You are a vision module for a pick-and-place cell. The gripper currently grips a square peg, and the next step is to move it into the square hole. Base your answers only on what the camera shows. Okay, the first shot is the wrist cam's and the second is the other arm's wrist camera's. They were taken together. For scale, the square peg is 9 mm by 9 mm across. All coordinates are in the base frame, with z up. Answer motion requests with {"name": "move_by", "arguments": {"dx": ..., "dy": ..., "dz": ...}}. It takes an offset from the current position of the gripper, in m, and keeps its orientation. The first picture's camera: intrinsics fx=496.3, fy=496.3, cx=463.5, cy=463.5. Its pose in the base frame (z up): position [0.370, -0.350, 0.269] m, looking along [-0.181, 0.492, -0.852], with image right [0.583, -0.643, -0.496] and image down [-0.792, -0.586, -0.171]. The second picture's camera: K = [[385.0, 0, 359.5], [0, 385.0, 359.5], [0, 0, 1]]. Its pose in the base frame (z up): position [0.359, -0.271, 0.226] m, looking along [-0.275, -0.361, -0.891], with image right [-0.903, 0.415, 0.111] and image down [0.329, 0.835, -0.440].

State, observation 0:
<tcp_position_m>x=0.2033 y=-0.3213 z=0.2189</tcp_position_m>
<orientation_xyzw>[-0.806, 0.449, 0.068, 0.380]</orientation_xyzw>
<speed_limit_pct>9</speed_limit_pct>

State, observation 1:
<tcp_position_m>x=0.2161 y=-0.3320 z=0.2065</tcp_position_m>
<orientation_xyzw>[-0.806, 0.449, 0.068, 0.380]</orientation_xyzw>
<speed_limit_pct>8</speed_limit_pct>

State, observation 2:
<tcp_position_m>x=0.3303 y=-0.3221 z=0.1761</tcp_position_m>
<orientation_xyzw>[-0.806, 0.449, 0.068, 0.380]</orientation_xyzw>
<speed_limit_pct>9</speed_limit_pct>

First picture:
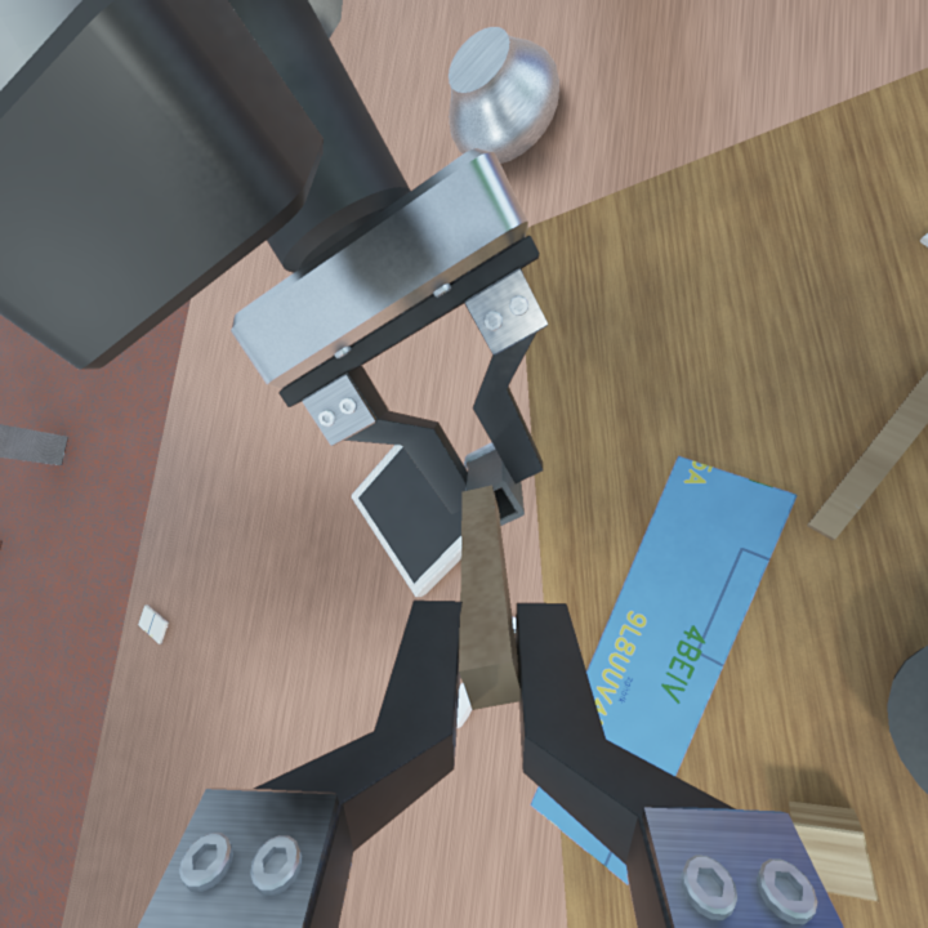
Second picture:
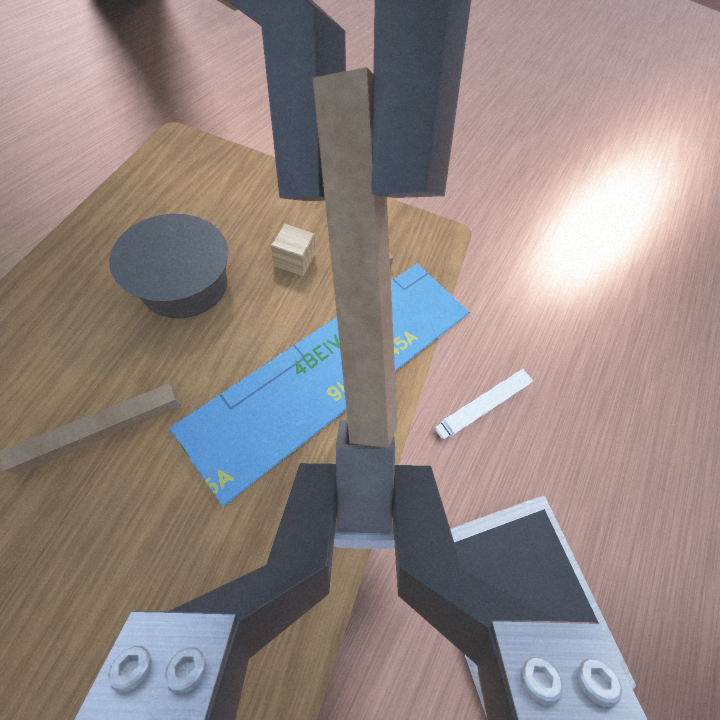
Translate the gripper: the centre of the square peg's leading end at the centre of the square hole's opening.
{"name": "move_by", "arguments": {"dx": 0.0004, "dy": -0.0021, "dz": -0.0058}}
